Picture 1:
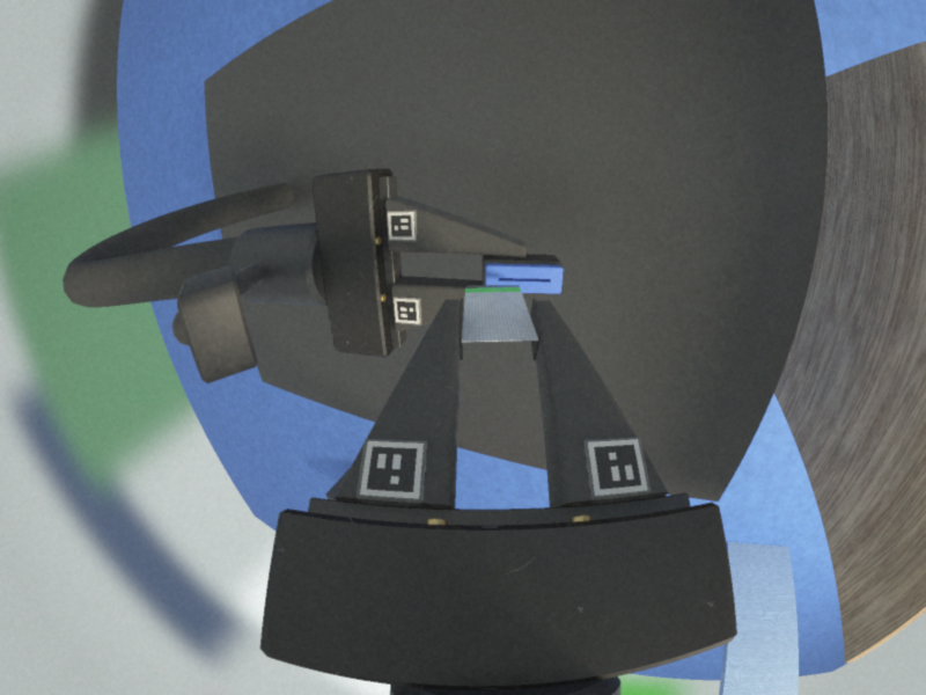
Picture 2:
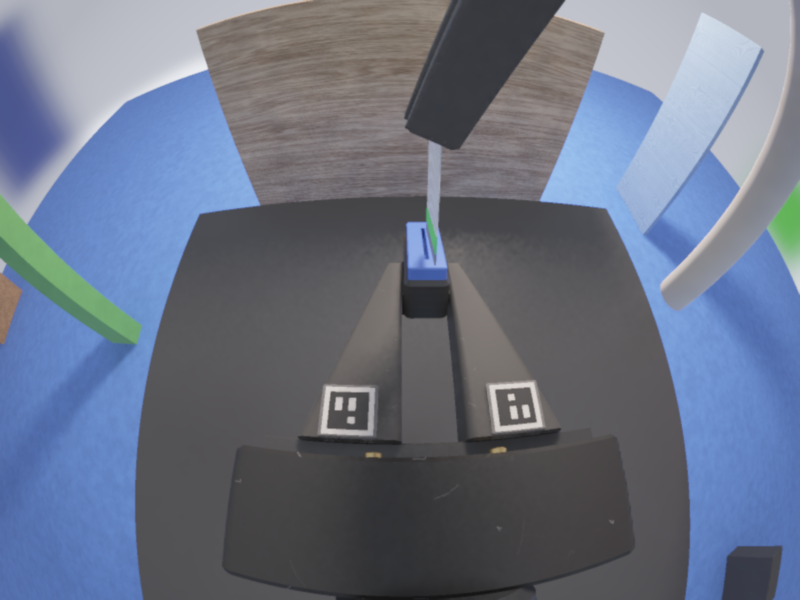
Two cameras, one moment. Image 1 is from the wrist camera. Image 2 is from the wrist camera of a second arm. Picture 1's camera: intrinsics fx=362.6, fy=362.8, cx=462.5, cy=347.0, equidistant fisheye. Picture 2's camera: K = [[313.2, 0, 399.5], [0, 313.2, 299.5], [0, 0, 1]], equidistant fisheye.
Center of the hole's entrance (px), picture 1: (524, 280)
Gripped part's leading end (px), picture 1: (492, 285)
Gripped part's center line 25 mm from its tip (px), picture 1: (495, 304)
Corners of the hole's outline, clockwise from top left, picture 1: (498, 278), (550, 279), (550, 282), (498, 281)
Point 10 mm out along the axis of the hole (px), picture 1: (527, 286)
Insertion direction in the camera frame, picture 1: [0.03, -0.47, 0.88]
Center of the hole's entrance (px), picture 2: (424, 242)
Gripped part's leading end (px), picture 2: (430, 245)
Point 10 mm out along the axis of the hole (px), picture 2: (425, 219)
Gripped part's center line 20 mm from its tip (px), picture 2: (432, 191)
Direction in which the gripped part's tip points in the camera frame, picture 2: [0.01, 0.78, 0.62]
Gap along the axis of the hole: 7 mm
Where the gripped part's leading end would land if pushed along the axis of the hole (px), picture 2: (429, 263)
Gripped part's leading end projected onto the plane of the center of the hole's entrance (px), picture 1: (491, 281)

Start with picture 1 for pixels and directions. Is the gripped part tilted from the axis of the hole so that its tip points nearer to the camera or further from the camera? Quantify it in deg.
0°

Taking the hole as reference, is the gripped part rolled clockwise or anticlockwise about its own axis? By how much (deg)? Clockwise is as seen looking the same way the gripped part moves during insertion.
2° anticlockwise

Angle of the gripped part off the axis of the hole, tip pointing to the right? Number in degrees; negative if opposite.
0

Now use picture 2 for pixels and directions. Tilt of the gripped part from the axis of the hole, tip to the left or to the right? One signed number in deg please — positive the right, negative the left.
0

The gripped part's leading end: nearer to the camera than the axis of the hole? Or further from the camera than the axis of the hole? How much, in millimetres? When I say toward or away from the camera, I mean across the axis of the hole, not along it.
17 mm nearer

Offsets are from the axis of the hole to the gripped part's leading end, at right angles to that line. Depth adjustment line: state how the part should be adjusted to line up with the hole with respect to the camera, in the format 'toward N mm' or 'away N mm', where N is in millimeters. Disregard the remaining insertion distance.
away 17 mm

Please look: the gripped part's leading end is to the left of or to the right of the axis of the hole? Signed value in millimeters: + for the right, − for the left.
2

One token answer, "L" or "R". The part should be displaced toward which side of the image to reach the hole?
L
